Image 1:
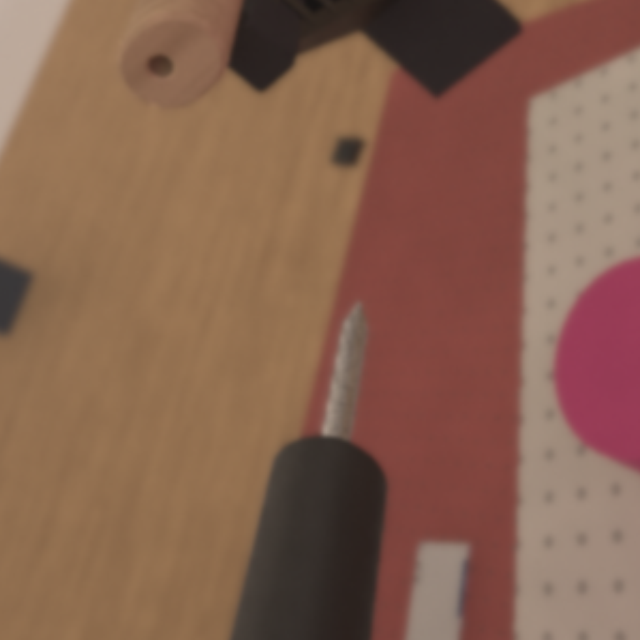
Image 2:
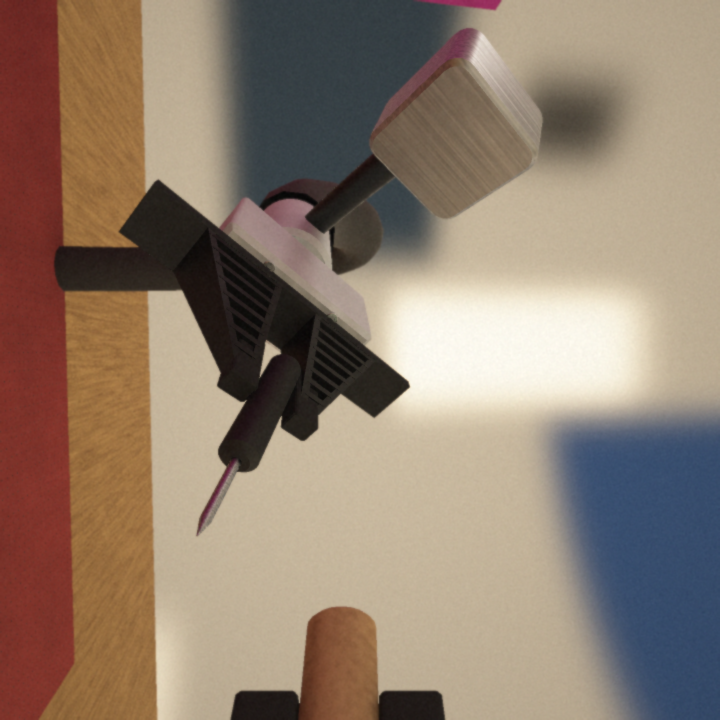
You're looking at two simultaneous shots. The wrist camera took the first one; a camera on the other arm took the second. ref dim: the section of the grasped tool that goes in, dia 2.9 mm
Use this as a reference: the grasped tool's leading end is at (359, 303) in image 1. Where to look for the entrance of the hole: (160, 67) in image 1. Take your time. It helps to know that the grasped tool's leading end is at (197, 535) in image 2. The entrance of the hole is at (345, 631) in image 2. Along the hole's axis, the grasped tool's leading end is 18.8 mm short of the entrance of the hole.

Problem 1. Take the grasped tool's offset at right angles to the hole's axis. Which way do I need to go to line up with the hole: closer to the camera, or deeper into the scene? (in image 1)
Closer to the camera.

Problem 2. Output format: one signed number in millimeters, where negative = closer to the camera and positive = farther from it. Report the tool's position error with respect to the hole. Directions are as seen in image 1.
15.9

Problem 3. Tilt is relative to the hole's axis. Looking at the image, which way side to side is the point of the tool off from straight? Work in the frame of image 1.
Right

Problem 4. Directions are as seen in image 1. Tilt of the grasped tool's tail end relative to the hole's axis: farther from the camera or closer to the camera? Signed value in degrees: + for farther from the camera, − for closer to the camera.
-4

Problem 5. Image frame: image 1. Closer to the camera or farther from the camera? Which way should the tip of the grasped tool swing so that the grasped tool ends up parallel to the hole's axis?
Closer

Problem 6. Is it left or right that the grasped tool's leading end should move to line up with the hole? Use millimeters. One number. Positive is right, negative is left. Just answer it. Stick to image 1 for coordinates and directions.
-28.6

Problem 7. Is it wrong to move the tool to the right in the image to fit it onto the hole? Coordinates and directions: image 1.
Yes
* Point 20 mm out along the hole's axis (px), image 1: (127, 165)
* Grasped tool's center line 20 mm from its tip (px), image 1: (336, 434)
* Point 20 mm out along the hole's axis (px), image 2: (347, 541)
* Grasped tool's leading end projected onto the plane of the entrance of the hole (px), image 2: (167, 621)
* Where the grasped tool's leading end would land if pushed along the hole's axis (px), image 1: (361, 200)
